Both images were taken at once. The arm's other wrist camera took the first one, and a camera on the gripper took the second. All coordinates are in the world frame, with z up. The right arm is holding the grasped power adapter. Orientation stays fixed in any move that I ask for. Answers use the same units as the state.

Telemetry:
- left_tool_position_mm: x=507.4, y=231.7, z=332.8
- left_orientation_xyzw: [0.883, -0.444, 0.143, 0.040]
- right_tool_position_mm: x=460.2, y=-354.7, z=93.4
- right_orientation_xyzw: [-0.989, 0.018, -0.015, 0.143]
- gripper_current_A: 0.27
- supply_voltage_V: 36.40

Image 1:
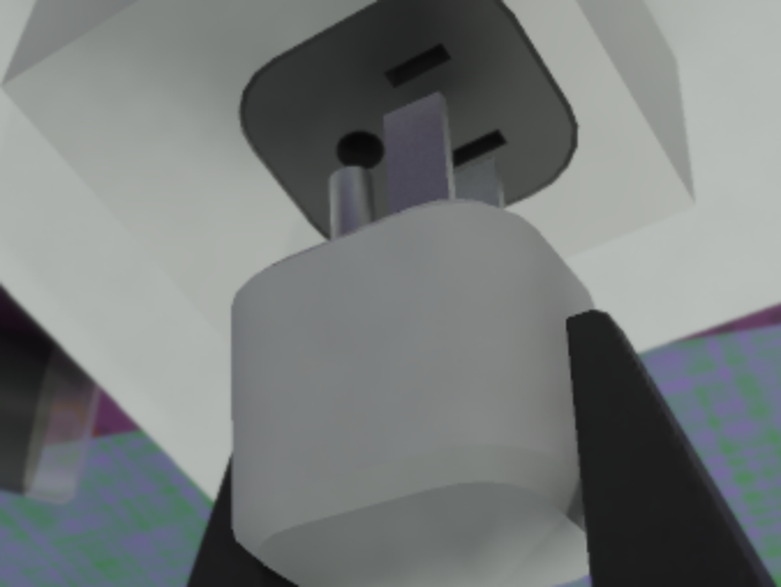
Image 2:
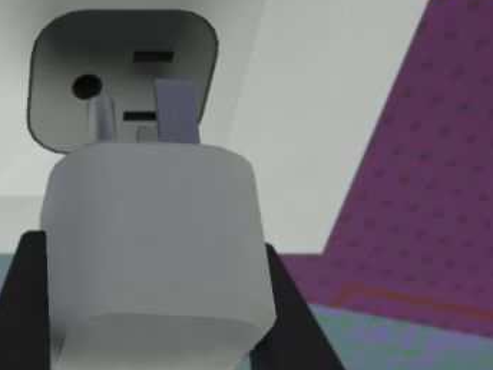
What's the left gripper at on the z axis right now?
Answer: 332.8

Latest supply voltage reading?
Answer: 36.40 V

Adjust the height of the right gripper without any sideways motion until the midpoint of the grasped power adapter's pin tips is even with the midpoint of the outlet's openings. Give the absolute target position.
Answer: x=460.2, y=-354.7, z=84.7
